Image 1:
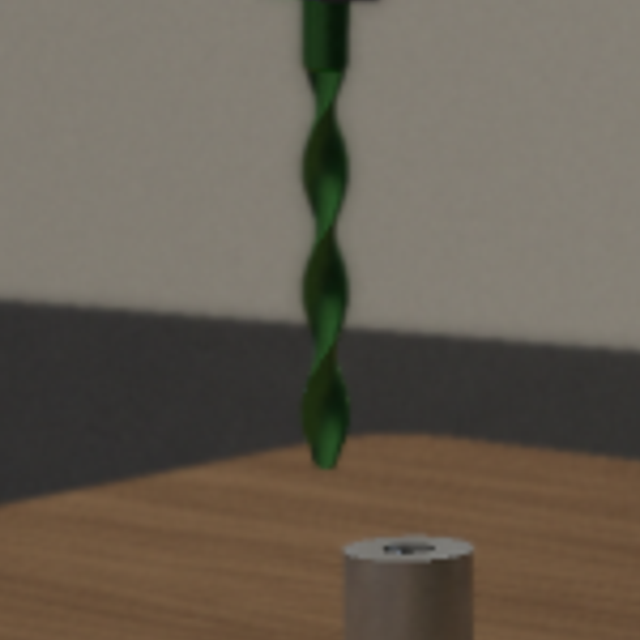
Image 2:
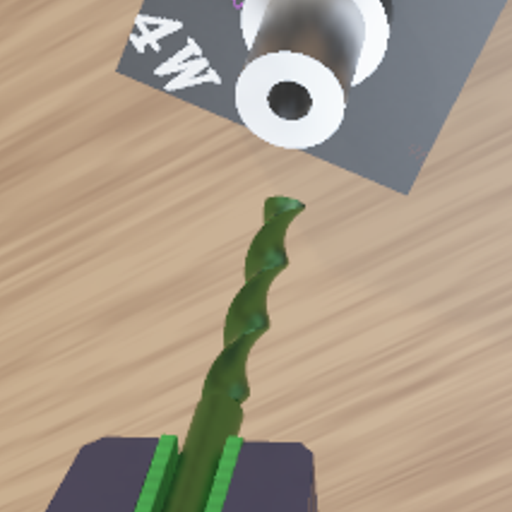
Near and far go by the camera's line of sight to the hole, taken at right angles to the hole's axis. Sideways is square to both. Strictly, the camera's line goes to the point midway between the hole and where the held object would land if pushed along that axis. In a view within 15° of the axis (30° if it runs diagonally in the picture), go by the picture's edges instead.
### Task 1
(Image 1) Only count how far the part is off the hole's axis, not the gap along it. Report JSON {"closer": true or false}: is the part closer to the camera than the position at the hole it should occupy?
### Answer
{"closer": true}
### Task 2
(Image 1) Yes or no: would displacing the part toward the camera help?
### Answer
No
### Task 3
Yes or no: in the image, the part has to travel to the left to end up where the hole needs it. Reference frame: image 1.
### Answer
No
